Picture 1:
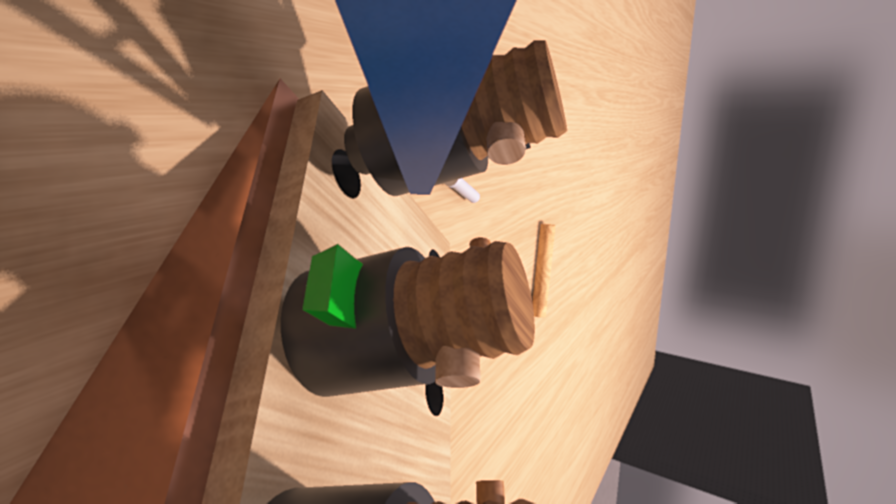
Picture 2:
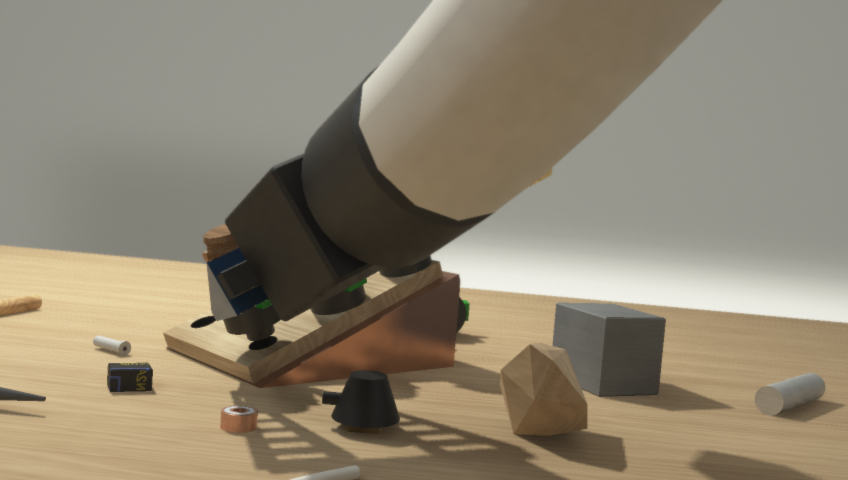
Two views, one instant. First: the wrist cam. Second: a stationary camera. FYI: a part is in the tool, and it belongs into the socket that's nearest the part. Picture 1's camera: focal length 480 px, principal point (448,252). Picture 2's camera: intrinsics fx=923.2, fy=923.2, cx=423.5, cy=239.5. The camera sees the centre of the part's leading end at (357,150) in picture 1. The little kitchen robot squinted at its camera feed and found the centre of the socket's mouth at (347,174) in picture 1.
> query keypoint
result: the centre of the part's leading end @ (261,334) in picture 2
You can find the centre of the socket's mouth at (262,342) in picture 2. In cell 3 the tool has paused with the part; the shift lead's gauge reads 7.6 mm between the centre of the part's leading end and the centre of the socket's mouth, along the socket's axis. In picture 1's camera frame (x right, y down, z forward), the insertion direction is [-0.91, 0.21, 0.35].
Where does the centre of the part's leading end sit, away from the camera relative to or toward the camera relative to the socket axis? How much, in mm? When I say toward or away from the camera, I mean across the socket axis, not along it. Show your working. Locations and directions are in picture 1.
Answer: Picture 1: leading end at (357,150), socket at (347,174)
Picture 2: leading end at (261,334), socket at (262,342)
Let g be the gap along the axis, d the offset away from picture 1's camera, and s the offset downward in picture 1
s ≈ -5.9 mm
In picture 1 it looks 5.5 mm out along the axis: 0.87 g + 0.49 d + 0.01 s = 5.5
In picture 2 it looks 0.5 mm across the axis (right is positive): -0.96 d + 0.27 s = 0.5
Solving: g = 7.6 mm, d = -2.2 mm
So: 2.2 mm toward

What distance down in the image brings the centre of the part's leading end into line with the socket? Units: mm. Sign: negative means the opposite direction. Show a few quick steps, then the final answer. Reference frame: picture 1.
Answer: Leading end at (357,150), socket at (347,174)
Gap along the axis ≈ 7.6 mm
Pushed straight in, it lands at (337,157)
Its miss has a component of 18.5 px up in the image
Scale that way ≈ 3.14 px/mm
Offset = 18.5 / 3.14 = 5.9 mm
So: 5.9

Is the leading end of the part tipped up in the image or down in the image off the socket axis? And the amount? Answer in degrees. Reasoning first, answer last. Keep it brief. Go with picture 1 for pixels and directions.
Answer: Leading end at (357,150)
50 mm back along its center line: (508,102)
If it were straight, that would be at (507,100)
The difference has a component of 2.2 px down in the image
At about 3.65 px/mm, that's 2.2 / 3.65 = 0.6 mm
Its tail end leans asin(0.6 / 50) = 1° that way, so its leading end points up in the image
So: 1° up

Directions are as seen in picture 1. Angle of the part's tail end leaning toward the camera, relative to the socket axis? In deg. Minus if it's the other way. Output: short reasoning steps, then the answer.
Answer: Leading end at (357,150)
50 mm back along its center line: (508,102)
If it were straight, that would be at (507,100)
The difference has a component of 0.6 px away from the camera
At about 0.58 px/mm, that's 0.6 / 0.58 = 1.0 mm
Its tail end leans asin(1.0 / 50) = 1° that way, so its leading end points toward the camera
So: -1

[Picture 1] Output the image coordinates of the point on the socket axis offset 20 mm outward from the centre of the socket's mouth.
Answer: (400,157)

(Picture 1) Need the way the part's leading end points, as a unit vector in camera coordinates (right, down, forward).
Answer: [-0.92, 0.21, 0.33]

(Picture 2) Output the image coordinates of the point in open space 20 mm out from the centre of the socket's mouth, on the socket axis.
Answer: (253,311)

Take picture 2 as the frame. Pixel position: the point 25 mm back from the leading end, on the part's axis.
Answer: (248,294)

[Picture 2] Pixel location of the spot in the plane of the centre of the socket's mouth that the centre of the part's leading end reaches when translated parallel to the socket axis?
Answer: (265,346)
